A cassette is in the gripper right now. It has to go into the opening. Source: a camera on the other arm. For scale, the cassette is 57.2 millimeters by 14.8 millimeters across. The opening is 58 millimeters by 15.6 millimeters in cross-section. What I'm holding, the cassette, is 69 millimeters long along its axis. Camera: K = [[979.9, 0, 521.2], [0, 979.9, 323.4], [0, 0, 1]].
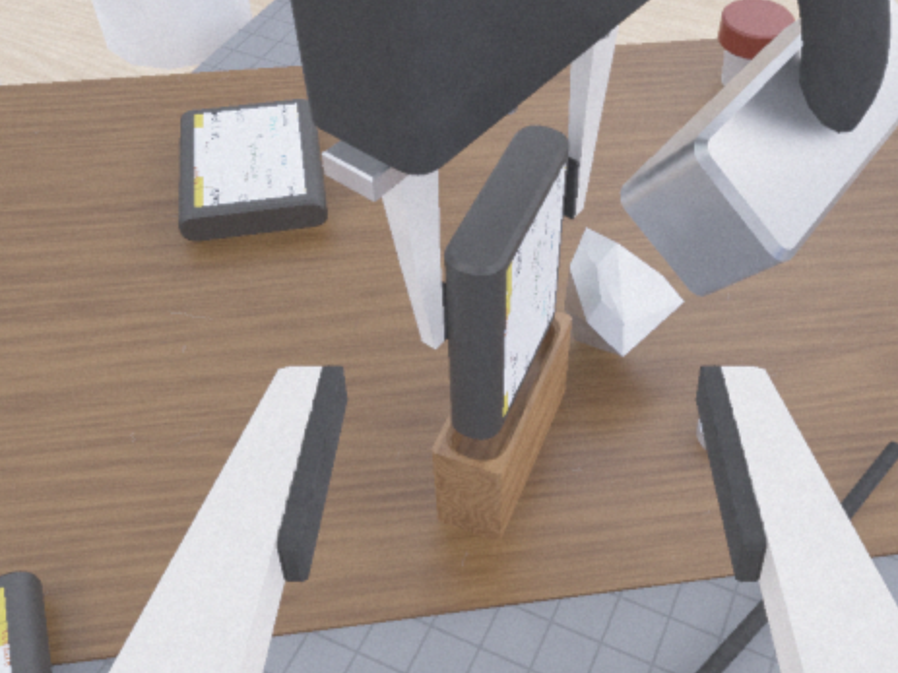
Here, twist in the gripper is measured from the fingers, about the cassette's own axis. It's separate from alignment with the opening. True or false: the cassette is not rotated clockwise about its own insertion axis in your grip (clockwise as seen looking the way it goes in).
True
